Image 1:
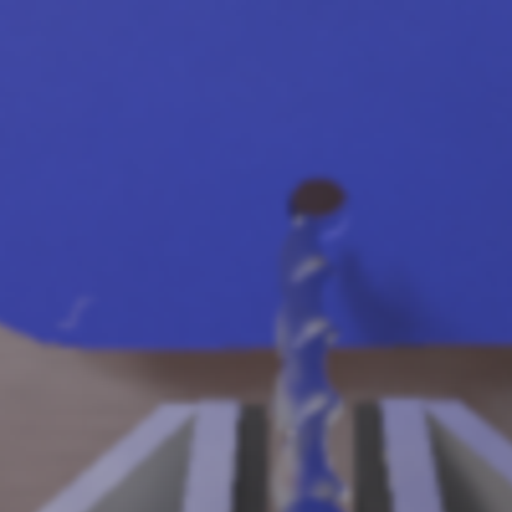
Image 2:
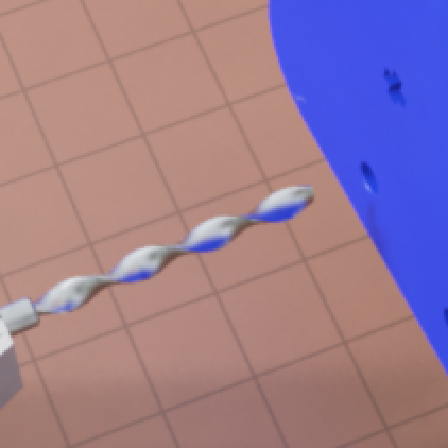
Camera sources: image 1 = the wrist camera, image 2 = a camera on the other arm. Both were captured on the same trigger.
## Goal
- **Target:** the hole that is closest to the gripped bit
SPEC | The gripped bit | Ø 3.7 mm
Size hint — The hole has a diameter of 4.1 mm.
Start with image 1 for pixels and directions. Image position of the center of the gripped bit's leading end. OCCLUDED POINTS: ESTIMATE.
[306, 242]
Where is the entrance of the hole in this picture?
[319, 207]
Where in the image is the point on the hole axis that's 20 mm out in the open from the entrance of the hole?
[324, 324]
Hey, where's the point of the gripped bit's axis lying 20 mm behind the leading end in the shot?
[309, 379]
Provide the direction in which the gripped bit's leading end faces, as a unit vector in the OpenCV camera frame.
[0.02, -0.24, 0.97]
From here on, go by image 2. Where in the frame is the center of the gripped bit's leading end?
[310, 194]
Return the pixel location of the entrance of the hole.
[369, 178]
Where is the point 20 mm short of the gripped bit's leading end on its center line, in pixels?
[157, 258]
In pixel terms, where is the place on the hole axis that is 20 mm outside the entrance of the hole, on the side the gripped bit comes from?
[217, 241]
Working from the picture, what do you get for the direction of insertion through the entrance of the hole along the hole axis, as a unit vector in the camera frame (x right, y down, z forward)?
[0.91, -0.38, 0.16]
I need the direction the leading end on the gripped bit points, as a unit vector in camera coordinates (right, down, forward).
[0.91, -0.39, 0.14]
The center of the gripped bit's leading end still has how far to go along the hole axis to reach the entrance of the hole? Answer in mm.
7 mm
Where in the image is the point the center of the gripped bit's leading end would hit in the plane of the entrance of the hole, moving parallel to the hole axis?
[365, 171]
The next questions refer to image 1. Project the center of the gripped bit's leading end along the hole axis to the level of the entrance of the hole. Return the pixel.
[306, 203]
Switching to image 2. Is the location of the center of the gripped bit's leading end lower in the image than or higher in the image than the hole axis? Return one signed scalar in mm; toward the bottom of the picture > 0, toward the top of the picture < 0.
-1
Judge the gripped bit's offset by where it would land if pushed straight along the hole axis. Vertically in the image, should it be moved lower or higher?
Lower
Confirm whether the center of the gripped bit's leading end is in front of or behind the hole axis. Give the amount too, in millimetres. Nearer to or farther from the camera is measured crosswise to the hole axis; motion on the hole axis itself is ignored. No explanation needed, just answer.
0 mm
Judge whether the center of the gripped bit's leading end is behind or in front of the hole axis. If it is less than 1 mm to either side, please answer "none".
none
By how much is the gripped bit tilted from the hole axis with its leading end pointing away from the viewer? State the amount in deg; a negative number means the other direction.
-1
